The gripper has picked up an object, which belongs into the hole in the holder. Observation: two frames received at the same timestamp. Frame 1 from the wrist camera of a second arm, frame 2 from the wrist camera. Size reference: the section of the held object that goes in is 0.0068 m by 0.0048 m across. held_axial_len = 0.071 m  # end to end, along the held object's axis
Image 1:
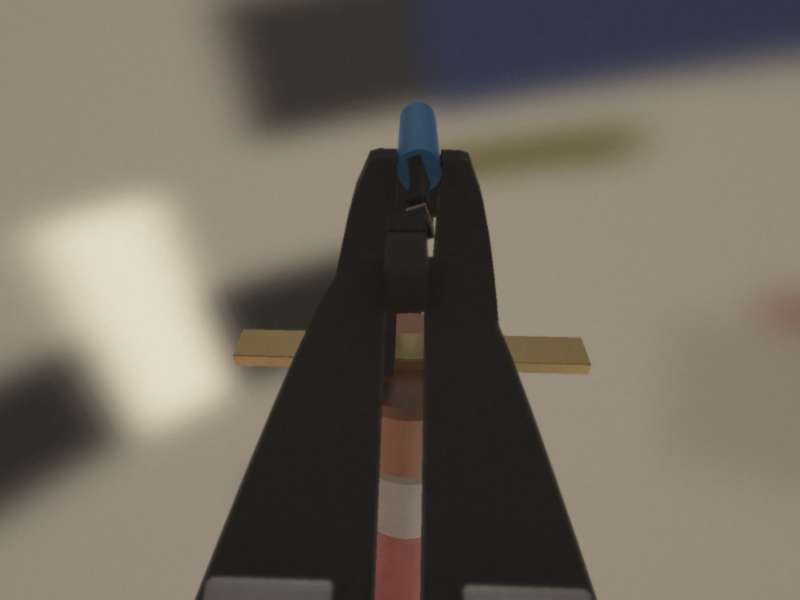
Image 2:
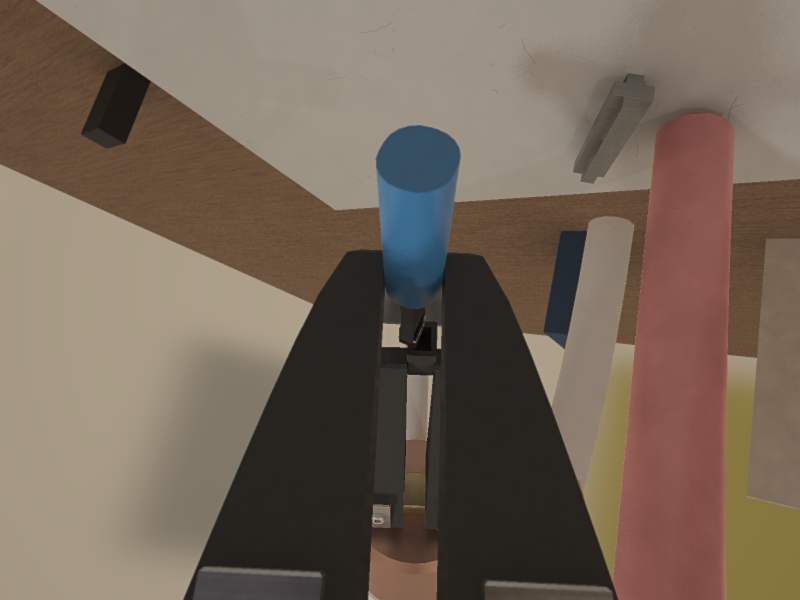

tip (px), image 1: (420, 229)
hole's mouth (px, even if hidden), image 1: (407, 234)
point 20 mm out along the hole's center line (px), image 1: (408, 198)
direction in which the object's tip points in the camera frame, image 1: [-0.02, 0.64, -0.77]
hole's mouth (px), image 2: (422, 338)
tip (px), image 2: (411, 335)
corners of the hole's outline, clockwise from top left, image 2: (414, 326), (431, 327), (431, 350), (413, 350)
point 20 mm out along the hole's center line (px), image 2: (424, 313)
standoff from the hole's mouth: 2 mm
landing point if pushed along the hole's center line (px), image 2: (411, 337)
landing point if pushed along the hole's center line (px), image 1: (420, 234)
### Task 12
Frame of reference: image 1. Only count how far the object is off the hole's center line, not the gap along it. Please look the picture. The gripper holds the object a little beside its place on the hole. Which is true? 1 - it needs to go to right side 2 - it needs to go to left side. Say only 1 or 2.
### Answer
2
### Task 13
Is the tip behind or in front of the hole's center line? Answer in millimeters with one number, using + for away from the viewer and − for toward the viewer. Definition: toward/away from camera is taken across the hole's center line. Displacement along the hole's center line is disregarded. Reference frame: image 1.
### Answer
0
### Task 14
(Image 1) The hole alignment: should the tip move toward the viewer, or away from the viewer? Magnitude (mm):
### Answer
0 mm
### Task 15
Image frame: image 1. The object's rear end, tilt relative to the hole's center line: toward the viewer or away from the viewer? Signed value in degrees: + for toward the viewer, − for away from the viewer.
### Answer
4
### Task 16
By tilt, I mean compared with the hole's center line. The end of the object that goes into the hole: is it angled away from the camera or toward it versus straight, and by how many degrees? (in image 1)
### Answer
Away from the camera, 4°
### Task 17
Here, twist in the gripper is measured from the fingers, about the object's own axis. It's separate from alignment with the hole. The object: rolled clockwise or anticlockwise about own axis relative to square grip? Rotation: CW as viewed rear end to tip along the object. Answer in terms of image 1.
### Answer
clockwise
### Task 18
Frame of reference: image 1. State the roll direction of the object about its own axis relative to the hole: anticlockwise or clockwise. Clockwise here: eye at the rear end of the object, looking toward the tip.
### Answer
clockwise
